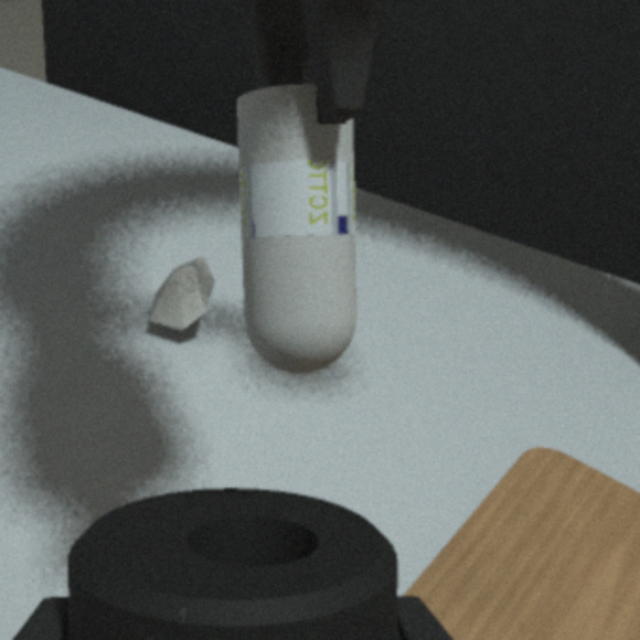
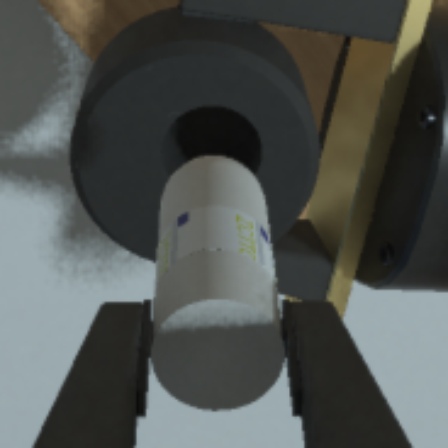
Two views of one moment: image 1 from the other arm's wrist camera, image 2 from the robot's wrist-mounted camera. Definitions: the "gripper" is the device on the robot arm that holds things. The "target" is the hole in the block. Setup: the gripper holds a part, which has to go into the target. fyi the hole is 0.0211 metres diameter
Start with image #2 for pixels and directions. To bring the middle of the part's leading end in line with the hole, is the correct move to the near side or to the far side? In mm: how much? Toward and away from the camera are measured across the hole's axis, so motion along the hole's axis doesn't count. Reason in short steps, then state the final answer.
Image #2: leading end at [212, 181], hole at [211, 152]
Image #1: leading end at [301, 371], hole at [252, 539]
Let g be the gap along the axis, d the offset away from image #2's camera, and s the offset to the right in image #2
s ≈ -0.1 mm
In image #2 it looks 5.1 mm out along the axis: 0.46 g + 0.89 d = 5.1
In image #1 it looks 25.8 mm out along the axis: 0.93 g - 0.1 d - 0.34 s = 25.8
Solving: g = 26.8 mm, d = -8.1 mm
Answer: 8.1 mm to the far side
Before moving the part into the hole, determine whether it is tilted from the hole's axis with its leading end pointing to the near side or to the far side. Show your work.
Leading end at [212, 181]
30 mm back along its center line: [215, 292]
If it were straight, that would be at [215, 285]
The difference has a component of 6.6 px to the far side
At about 5.99 px/mm, that's 6.6 / 5.99 = 1.1 mm
Its back end leans asin(1.1 / 30) = 2° that way, so its leading end points to the near side
Answer: Near side
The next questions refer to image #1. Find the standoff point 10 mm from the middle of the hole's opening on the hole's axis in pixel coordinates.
[252, 477]
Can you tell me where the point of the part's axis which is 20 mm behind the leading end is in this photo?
[298, 246]
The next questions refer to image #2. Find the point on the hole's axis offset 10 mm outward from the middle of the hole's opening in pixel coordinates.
[212, 176]
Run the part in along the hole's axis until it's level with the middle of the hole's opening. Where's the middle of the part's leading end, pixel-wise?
[210, 116]
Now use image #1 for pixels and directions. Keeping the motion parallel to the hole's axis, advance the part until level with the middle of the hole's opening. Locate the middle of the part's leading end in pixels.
[300, 534]
